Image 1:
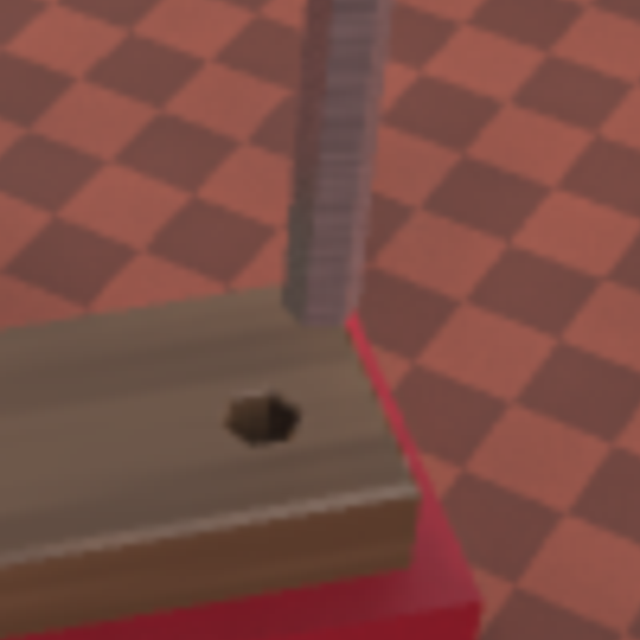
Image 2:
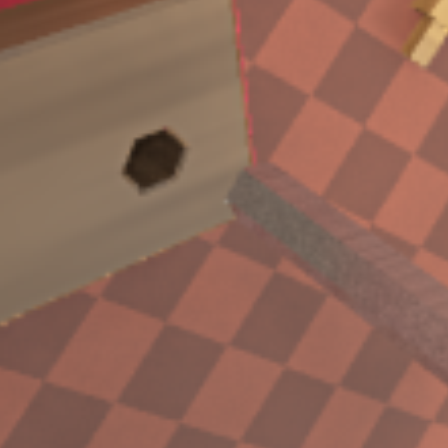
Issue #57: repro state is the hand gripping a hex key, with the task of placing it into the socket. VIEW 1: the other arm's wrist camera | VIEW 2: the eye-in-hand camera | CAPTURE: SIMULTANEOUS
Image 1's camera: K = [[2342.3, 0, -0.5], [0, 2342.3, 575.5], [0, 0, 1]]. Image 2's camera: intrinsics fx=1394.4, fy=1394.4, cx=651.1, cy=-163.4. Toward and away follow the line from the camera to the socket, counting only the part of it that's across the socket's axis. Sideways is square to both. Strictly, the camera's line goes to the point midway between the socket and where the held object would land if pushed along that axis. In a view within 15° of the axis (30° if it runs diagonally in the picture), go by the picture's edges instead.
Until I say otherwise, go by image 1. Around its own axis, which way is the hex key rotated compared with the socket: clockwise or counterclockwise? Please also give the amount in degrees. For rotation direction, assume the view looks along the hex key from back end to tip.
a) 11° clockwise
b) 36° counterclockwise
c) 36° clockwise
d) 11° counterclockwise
a
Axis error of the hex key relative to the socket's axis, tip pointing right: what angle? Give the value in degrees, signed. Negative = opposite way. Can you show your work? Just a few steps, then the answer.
Tip at (320, 307)
20 mm back along its center line: (339, 105)
If it were straight, that would be at (339, 105)
The difference has a component of 0.0 px left
At about 13.61 px/mm, that's 0.0 / 13.61 = 0.0 mm
Its back end leans asin(0.0 / 20) = 0° that way
So: 0
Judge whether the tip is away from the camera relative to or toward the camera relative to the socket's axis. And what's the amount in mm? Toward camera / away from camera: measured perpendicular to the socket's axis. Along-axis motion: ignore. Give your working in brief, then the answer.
Image 1: tip at (320, 307), socket at (261, 416)
Image 2: tip at (253, 189), socket at (156, 160)
Let g be the gap along the axis, d the offset away from image 1's camera, and s the offset to the right in image 1
s ≈ 4.0 mm
In image 1 it looks 9.1 mm out along the axis: 0.71 g + 0.7 d - 0.01 s = 9.1
In image 2 it looks 8.8 mm out along the axis: 0.59 g - 0.48 d + 0.65 s = 8.8
Solving: g = 11.6 mm, d = 1.3 mm
So: away, 1.3 mm
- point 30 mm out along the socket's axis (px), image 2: (317, 289)
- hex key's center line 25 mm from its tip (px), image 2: (403, 302)
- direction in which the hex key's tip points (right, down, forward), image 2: [-0.70, -0.21, 0.68]
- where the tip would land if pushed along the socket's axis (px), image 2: (195, 146)
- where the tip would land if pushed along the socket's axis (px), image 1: (310, 410)
